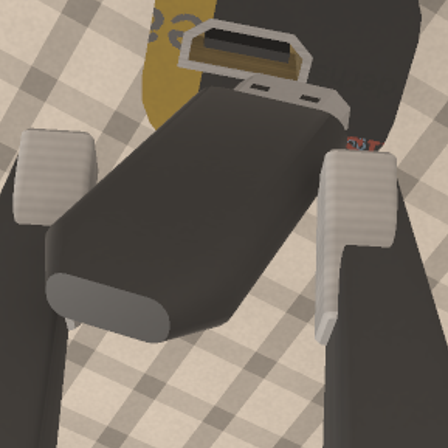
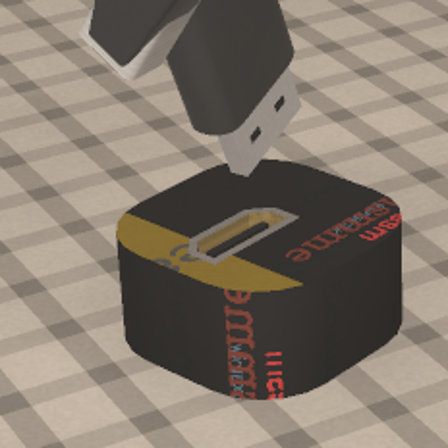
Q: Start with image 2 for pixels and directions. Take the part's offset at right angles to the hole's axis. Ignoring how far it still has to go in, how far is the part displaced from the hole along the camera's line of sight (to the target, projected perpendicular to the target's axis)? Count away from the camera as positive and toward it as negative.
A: +4 mm

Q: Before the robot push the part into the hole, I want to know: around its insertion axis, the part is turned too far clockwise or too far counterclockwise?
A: Too far counterclockwise

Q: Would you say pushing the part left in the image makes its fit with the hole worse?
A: No

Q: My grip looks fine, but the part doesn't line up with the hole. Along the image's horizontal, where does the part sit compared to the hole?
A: To the right of it.

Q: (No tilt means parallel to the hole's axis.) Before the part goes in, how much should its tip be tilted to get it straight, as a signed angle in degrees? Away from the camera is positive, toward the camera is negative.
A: -17°

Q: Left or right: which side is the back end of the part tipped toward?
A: Left
